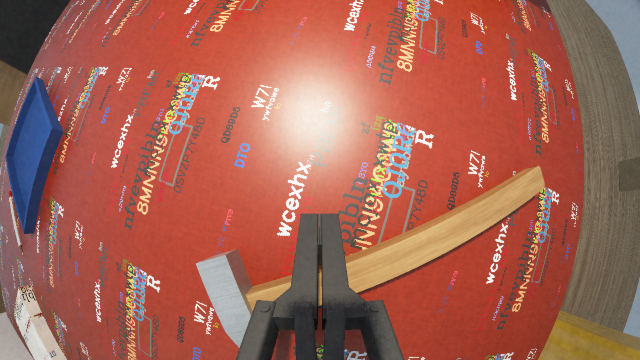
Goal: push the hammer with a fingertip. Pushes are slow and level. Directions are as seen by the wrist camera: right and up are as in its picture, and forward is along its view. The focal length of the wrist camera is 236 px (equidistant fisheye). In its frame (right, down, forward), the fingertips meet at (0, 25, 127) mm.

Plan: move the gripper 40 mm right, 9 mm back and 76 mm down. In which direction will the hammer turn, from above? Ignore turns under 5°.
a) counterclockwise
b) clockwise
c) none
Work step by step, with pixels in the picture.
The push goes from (319, 224) to (384, 341).
In the picture, it goes mostly down.
The center of mass is at (266, 298).
The push's line passes right of the center of mass.
Pushing down, right of the center of mass, turns it clockwise.
Answer: b
